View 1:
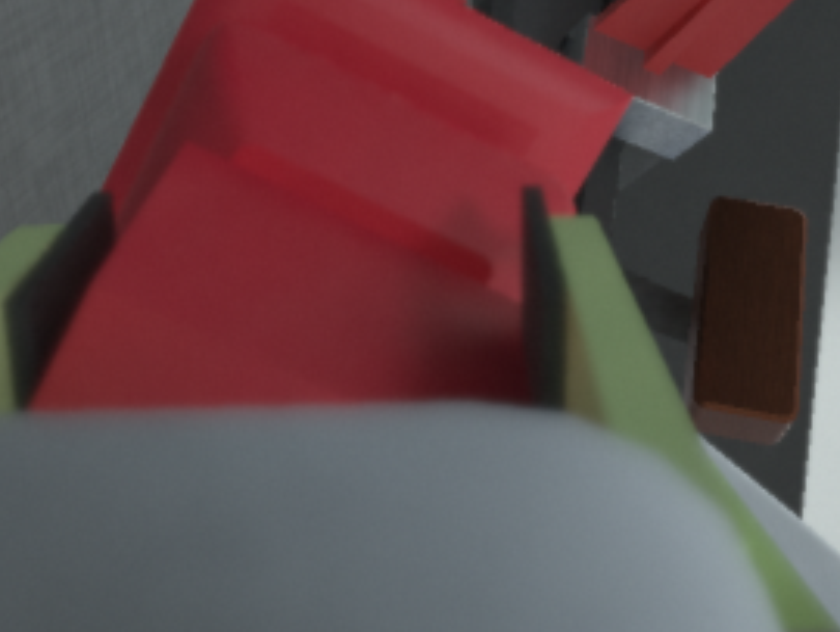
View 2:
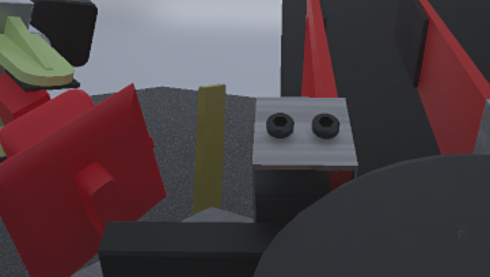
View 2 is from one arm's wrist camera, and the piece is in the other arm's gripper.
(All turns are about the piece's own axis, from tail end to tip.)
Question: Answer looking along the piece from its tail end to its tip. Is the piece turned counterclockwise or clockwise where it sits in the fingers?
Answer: Clockwise
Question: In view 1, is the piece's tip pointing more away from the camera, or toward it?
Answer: Away
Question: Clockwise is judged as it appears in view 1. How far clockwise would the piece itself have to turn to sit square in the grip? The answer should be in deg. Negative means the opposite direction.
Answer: -29
